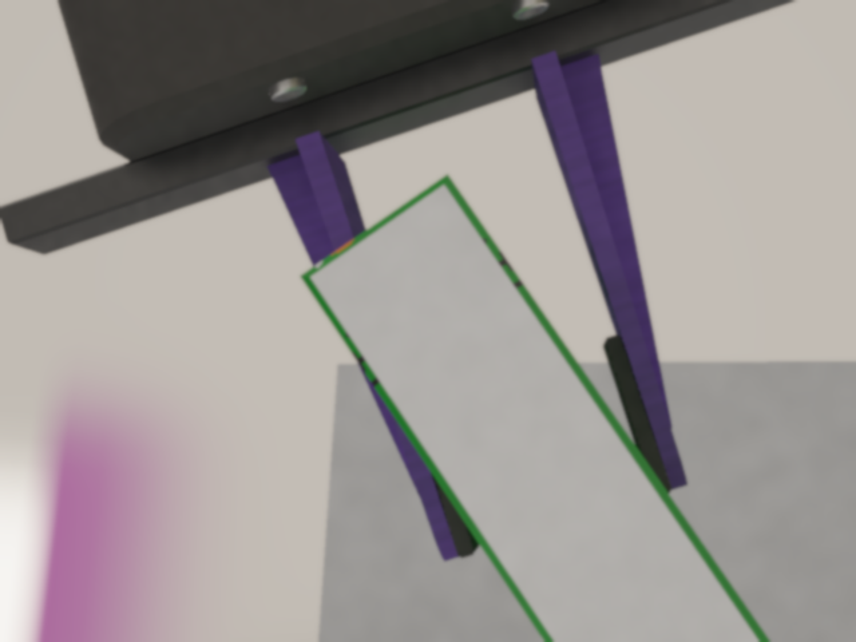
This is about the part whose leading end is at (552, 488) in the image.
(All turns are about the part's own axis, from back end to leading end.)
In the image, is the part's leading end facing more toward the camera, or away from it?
Toward
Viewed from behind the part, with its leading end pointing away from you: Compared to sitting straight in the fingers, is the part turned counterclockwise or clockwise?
Clockwise
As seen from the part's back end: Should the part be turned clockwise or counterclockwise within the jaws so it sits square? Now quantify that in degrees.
Counterclockwise, 16 degrees
